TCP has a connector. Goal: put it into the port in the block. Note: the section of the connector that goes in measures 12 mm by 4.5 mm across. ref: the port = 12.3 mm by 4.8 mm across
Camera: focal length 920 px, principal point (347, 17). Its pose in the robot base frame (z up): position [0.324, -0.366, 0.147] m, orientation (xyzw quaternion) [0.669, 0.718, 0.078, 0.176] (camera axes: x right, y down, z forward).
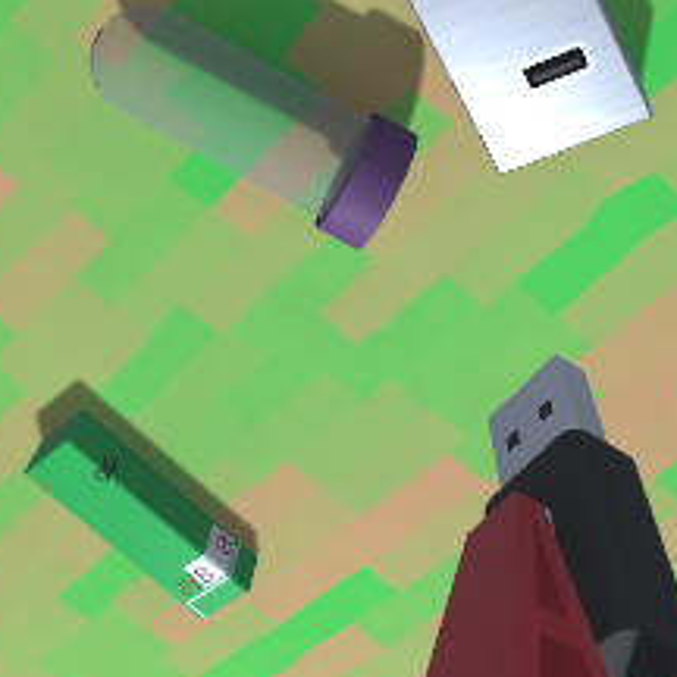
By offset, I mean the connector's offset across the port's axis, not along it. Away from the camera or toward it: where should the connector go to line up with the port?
Toward it

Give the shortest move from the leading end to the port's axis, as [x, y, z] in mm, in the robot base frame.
[-4.0, 6.8, 0.0]

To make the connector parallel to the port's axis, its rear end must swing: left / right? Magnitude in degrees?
8 deg left

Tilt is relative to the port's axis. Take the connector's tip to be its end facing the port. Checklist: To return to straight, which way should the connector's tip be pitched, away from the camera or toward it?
The tip should be pitched 3° away from the camera.

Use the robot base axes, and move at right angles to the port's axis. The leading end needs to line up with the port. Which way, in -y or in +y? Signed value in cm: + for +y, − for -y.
0.7

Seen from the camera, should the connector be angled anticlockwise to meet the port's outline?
No

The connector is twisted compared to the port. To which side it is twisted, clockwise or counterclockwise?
Counterclockwise

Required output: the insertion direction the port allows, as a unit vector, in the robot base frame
[0.00, 0.00, -1.00]

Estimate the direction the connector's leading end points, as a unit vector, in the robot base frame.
[-0.02, -0.15, -0.99]

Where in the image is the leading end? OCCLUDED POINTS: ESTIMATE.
(535, 394)

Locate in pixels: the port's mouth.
(555, 68)

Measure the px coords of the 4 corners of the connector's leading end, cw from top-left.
(486, 418), (555, 351), (585, 370), (516, 435)

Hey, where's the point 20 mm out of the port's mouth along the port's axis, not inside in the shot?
(562, 113)

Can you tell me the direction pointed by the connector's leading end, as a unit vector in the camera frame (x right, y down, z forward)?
[0.00, -0.38, 0.93]

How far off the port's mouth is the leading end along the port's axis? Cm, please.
8.6 cm

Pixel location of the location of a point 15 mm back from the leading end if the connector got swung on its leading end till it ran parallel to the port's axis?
(541, 505)

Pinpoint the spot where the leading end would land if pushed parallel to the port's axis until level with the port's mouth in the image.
(518, 82)
